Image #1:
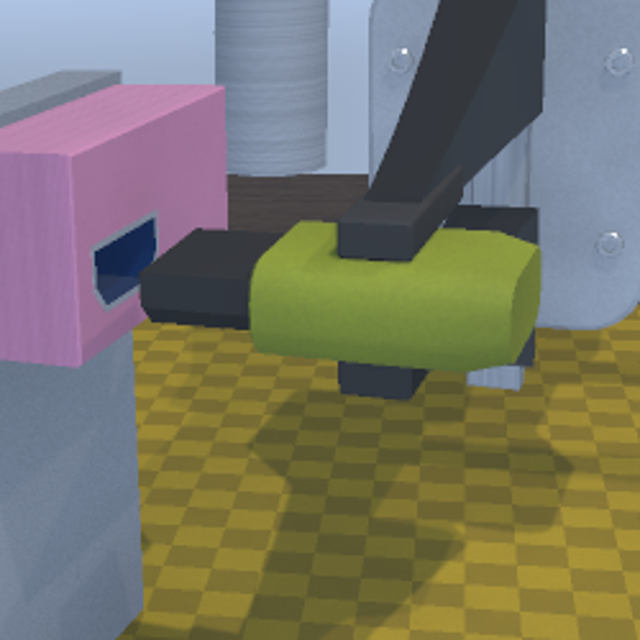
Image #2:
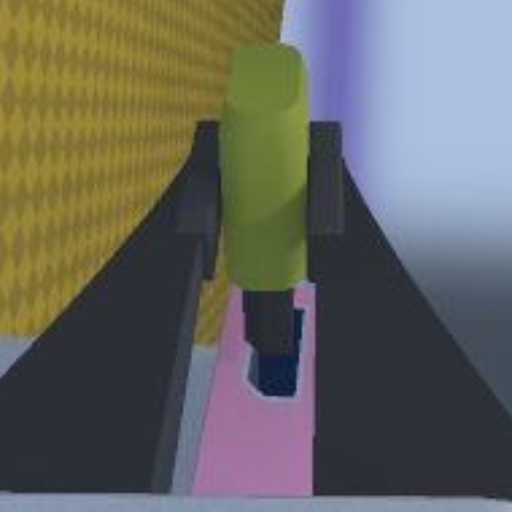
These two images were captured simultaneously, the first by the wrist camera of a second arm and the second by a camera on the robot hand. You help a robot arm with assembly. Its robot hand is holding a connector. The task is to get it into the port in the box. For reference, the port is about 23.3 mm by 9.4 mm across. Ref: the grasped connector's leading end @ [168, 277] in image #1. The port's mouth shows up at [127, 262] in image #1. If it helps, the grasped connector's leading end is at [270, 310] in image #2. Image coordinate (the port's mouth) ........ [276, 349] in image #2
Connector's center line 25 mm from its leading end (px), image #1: [327, 288]
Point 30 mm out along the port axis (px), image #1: [312, 275]
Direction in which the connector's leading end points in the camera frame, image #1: [-0.89, -0.09, 0.45]
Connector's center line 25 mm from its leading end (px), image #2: [268, 208]
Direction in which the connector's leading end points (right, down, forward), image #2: [-0.01, 0.87, 0.49]
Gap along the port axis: 8.0 mm
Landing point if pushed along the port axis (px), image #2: [271, 340]
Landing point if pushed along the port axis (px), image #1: [121, 273]
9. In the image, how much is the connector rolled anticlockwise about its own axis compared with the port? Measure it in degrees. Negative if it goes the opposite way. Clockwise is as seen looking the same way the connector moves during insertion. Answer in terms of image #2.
3
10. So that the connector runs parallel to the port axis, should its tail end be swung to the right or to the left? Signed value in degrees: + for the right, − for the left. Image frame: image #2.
0
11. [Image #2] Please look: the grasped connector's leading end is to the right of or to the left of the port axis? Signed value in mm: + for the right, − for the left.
-0.9
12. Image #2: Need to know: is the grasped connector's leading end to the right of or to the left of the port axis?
Left
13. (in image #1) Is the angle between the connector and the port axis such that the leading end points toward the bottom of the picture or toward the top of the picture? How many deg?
0 degrees
